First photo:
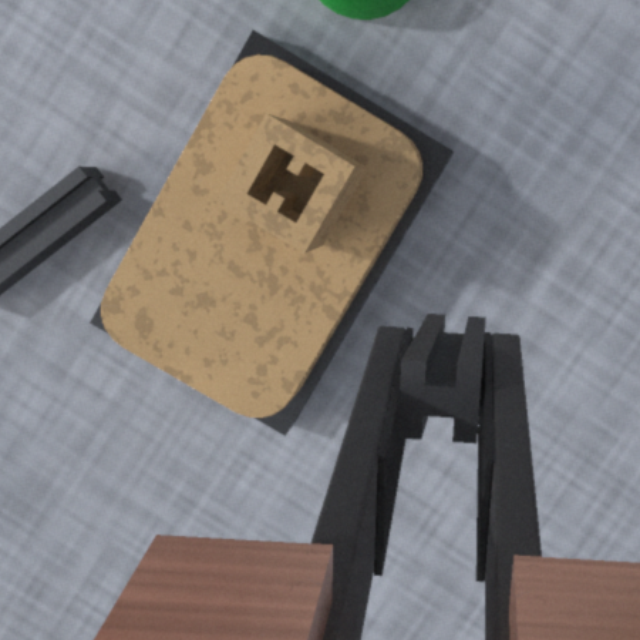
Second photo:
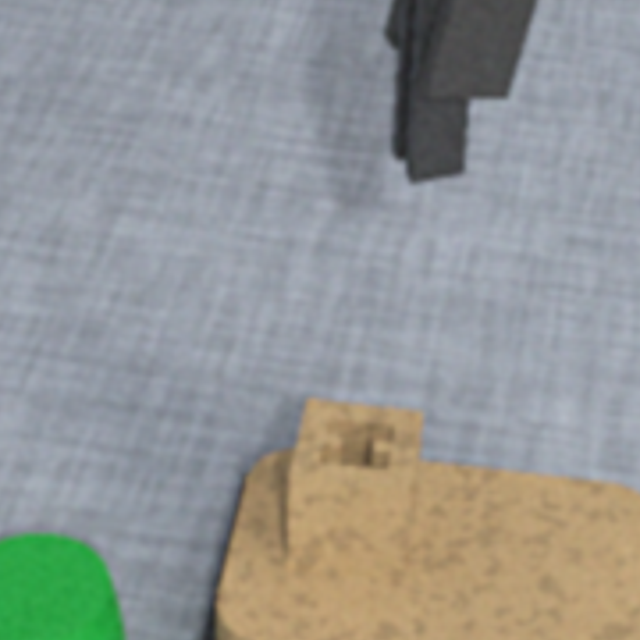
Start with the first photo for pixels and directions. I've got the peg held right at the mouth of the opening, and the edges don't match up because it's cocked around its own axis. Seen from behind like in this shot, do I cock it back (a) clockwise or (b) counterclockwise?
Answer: a
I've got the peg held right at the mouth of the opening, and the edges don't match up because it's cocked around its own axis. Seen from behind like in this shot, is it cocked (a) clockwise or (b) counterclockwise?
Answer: b
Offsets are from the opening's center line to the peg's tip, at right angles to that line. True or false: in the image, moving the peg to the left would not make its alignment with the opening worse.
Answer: True
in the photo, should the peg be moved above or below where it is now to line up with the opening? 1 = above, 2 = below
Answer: 1
